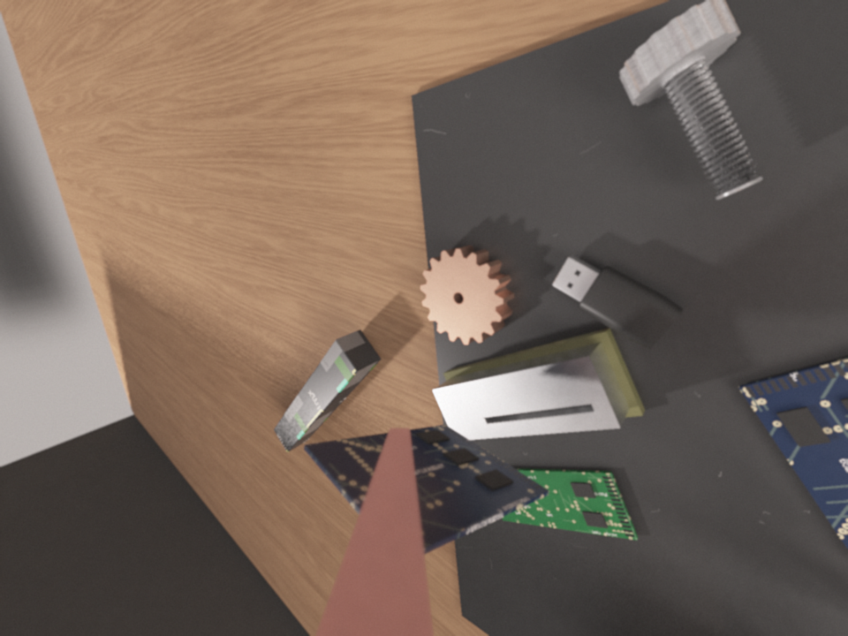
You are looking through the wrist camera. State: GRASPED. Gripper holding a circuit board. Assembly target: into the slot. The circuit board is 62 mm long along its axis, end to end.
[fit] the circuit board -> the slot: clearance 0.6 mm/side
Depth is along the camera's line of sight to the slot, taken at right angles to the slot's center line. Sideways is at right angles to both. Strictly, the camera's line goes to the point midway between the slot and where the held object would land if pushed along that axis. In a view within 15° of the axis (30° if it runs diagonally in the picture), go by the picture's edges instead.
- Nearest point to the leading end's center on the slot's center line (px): [505, 447]
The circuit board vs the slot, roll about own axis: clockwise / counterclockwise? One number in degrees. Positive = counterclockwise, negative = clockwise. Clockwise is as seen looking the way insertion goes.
-31
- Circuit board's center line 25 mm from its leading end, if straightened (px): [451, 499]
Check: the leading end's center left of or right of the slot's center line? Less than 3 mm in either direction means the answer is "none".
none
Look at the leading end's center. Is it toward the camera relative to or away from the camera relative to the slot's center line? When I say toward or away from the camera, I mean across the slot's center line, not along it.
Away
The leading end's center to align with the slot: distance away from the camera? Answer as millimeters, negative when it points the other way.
-8
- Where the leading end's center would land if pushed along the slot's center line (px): [519, 423]
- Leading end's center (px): [490, 455]
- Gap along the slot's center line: 23 mm
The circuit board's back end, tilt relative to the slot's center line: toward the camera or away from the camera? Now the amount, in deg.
14 deg toward
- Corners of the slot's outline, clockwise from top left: [483, 417], [591, 404], [594, 412], [486, 423]
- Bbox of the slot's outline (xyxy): [483, 404, 594, 423]
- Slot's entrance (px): [532, 415]
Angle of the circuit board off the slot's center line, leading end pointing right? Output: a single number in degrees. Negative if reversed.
18
